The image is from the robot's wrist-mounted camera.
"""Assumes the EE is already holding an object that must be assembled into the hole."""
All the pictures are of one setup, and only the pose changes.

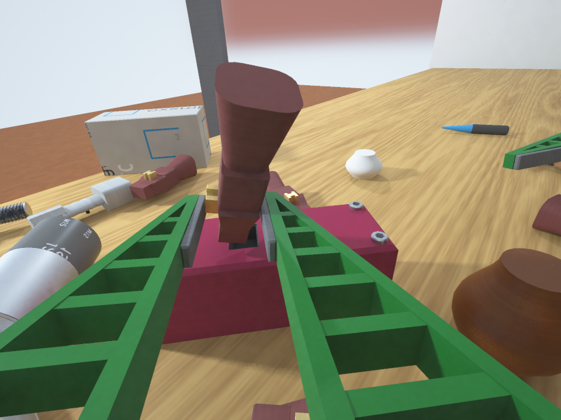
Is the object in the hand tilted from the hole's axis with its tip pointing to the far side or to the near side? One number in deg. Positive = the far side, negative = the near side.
22

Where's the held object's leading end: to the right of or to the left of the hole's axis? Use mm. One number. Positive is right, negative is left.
-4

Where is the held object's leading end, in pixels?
[232, 227]

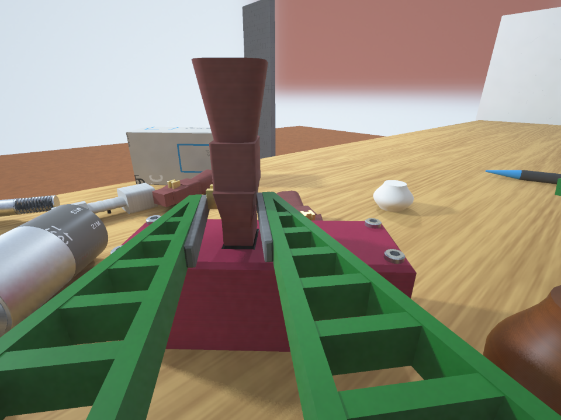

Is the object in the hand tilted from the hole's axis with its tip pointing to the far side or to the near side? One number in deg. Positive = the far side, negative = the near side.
0

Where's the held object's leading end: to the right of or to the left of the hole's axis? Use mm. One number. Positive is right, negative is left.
0

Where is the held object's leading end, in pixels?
[241, 236]

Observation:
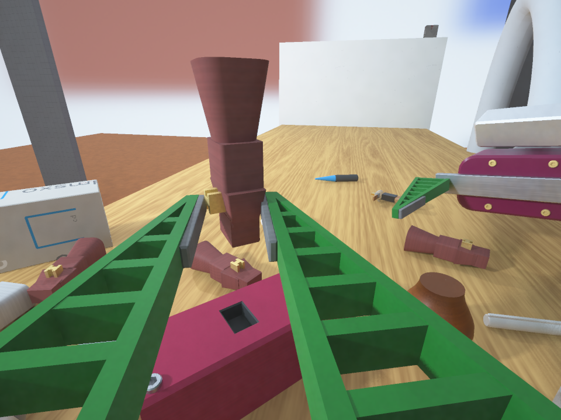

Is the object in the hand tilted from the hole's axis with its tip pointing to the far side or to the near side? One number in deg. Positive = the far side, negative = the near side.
0

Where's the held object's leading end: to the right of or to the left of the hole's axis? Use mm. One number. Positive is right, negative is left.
2

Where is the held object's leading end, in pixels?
[239, 236]

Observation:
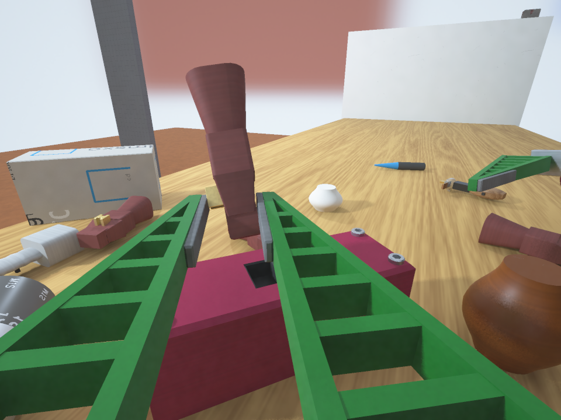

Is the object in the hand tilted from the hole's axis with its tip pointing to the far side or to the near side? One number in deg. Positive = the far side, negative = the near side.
-29

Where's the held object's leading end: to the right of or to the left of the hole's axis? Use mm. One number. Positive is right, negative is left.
-6

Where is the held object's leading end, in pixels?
[246, 236]

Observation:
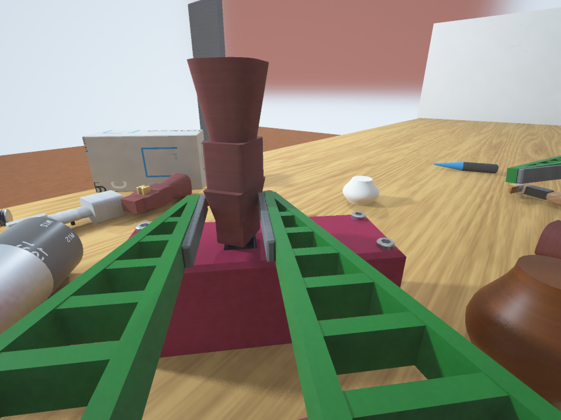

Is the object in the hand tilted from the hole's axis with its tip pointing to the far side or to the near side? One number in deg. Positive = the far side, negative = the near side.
0

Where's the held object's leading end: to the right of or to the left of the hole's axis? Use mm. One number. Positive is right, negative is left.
0

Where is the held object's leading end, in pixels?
[239, 236]

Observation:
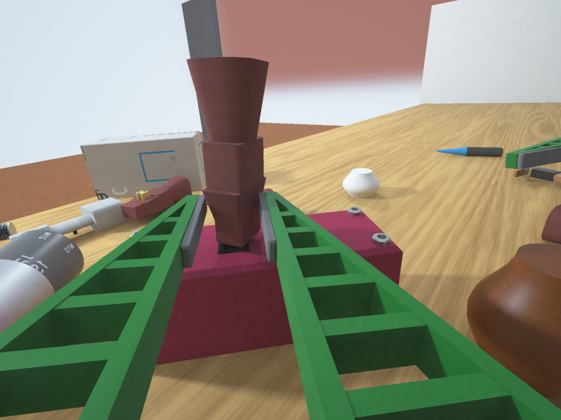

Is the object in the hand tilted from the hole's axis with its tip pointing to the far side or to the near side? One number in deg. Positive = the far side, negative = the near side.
0

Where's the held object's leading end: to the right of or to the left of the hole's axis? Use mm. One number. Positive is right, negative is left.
2

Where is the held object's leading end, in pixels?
[239, 236]

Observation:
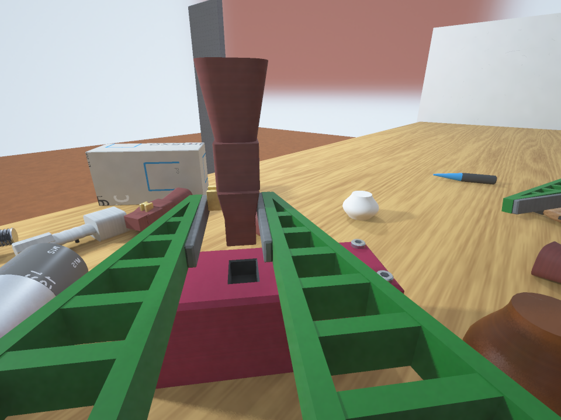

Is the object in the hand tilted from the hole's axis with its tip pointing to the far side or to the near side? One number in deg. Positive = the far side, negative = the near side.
0

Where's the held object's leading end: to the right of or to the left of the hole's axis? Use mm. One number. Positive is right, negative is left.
0

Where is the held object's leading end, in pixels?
[241, 236]

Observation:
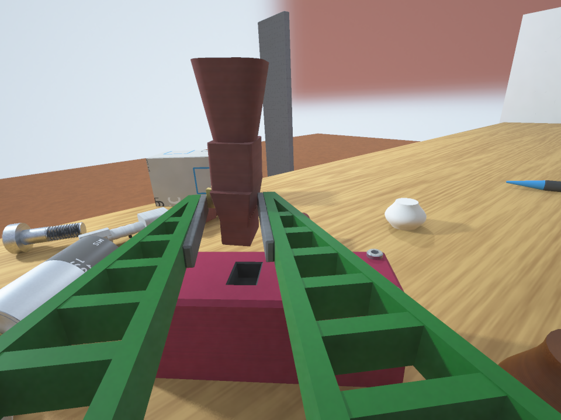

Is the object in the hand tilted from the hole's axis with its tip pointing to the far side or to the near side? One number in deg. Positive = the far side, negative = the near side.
2

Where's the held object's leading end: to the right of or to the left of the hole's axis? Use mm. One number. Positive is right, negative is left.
0

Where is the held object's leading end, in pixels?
[241, 236]
